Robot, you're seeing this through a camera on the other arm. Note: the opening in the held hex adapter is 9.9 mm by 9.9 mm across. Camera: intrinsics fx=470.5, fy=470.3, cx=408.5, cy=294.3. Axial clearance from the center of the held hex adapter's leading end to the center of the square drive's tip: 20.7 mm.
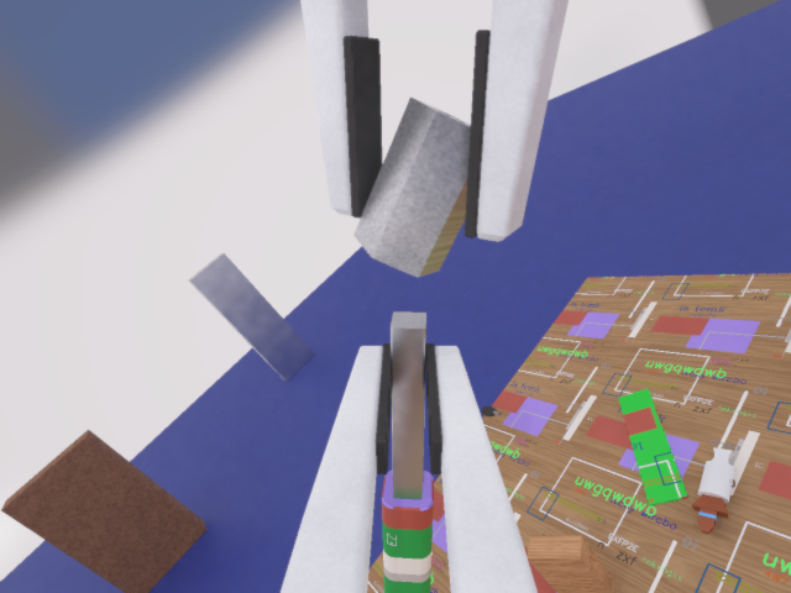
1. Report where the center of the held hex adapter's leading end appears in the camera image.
[396, 254]

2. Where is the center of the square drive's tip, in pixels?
[409, 320]

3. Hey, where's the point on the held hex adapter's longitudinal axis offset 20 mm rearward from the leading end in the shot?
[430, 180]

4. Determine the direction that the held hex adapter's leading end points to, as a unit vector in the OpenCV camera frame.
[-0.41, 0.83, 0.38]

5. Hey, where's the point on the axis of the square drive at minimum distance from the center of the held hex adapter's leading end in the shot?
[409, 248]

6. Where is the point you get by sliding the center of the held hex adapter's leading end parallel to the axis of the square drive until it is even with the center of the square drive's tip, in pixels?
[397, 327]

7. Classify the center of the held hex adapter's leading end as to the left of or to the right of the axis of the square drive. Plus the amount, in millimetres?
Left, 3.2 mm

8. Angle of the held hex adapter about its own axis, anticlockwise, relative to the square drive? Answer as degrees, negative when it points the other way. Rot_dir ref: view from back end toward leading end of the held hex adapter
-27

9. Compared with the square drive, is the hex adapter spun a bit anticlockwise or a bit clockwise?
clockwise

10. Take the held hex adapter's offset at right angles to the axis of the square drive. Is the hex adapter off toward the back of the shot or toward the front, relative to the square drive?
Toward the front
